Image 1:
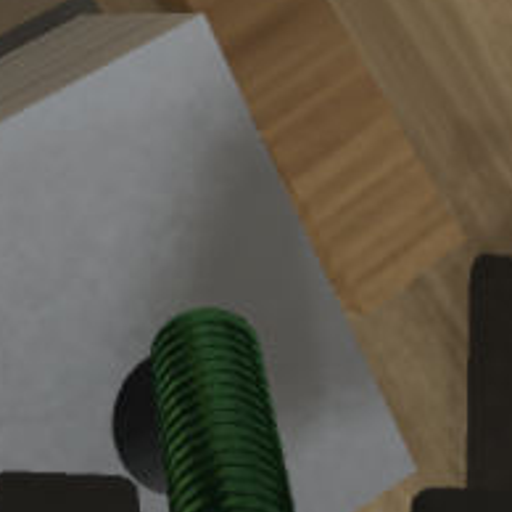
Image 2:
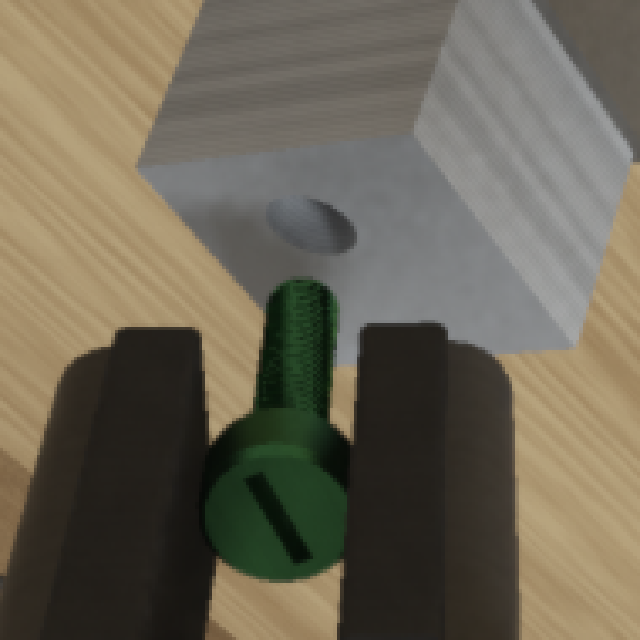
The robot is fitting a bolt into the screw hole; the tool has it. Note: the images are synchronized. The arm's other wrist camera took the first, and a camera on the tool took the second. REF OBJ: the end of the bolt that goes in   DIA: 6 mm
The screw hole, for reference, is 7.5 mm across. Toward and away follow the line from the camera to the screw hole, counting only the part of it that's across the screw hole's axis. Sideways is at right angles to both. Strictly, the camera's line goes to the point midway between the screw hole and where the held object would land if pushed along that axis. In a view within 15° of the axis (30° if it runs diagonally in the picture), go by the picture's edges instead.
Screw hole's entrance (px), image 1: (177, 421)
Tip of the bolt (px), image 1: (204, 352)
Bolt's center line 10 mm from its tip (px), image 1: (227, 488)
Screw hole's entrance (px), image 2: (311, 225)
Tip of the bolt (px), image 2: (303, 308)
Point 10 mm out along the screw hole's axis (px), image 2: (273, 328)
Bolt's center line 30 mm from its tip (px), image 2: (280, 505)
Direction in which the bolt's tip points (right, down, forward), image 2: [-0.02, -0.52, 0.85]
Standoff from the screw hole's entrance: 0.51 cm
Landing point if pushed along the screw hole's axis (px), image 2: (321, 257)
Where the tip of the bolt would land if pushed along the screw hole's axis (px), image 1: (168, 339)

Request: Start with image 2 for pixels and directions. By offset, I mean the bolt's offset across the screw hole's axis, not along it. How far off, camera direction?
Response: 4.0 mm too far from the camera.

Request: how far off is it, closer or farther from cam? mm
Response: farther, 4.0 mm

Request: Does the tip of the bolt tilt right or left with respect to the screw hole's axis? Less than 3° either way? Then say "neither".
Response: Left

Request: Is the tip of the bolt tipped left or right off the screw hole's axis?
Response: Left

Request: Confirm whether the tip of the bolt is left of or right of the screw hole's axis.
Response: Right

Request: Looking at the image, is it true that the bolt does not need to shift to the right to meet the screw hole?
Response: Yes

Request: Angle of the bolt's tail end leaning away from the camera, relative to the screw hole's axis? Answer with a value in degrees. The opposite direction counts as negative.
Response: -32

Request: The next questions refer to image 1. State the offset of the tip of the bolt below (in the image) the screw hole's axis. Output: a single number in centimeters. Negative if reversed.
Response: -0.38

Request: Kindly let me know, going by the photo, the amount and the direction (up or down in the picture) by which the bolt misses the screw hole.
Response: Up, 3.8 mm

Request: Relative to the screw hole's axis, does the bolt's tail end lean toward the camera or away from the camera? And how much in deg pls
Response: Toward, 3°

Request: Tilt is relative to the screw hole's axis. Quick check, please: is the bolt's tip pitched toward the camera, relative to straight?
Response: No
